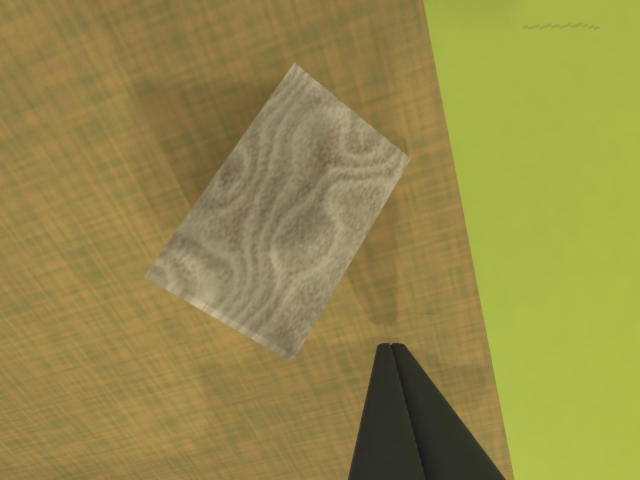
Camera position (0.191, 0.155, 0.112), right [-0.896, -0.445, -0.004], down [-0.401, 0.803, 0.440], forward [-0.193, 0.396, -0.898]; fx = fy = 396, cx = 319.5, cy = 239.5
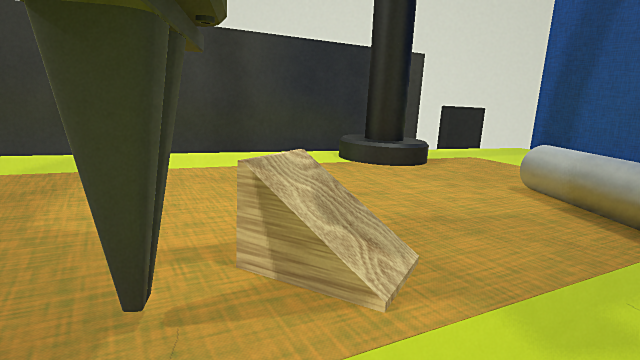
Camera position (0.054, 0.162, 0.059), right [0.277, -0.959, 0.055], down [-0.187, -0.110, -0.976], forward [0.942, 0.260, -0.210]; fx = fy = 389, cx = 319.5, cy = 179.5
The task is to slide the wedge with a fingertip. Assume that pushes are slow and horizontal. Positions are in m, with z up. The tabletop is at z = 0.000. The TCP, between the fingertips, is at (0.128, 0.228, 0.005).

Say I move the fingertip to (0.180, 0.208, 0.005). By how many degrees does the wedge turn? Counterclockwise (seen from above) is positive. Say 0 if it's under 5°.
-37
